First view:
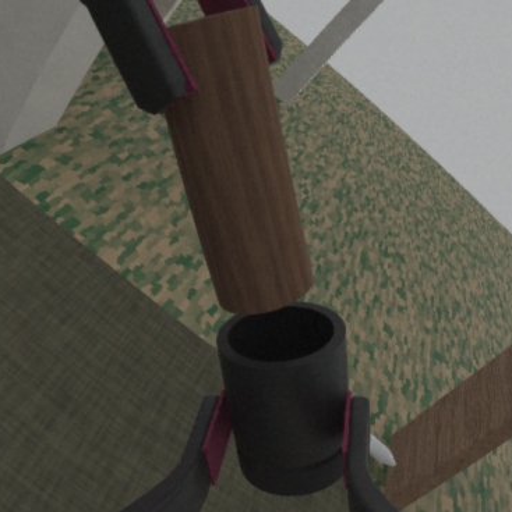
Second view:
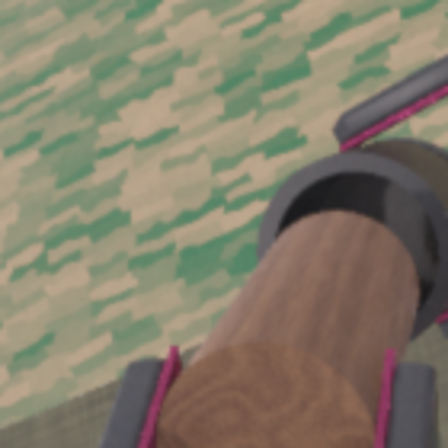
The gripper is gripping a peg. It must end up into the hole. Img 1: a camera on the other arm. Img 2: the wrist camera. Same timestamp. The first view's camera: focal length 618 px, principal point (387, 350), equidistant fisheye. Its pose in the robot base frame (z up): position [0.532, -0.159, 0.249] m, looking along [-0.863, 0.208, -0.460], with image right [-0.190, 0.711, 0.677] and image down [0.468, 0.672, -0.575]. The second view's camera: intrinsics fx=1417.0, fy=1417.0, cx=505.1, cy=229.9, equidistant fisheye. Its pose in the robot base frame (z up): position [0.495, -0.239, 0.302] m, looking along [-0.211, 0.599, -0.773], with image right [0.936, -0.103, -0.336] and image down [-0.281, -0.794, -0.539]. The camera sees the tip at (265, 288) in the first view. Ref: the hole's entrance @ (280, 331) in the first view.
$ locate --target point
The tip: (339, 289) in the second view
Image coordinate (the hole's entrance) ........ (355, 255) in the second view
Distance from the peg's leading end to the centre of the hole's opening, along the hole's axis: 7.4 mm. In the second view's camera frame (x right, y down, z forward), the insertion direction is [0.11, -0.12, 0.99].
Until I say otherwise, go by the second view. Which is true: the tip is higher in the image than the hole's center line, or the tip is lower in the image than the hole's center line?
Lower
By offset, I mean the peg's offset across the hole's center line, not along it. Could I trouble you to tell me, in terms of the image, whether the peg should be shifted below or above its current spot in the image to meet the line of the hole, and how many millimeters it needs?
Above, 2.3 mm
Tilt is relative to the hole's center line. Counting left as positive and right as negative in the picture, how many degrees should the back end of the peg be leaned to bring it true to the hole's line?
5.6°
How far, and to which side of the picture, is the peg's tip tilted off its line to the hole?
5.6° to the left
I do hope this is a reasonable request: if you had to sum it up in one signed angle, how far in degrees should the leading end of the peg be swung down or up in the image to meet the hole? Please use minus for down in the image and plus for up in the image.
-5.7°
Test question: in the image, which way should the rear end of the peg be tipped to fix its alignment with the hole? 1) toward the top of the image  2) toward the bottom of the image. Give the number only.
1
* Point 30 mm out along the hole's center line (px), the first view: (264, 150)
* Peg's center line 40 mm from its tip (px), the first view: (204, 36)
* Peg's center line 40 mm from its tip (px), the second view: (271, 436)
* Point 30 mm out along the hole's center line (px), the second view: (279, 306)
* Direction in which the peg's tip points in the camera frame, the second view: [0.01, -0.22, 0.98]
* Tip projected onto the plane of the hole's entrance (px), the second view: (354, 277)
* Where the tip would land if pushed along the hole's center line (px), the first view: (270, 328)
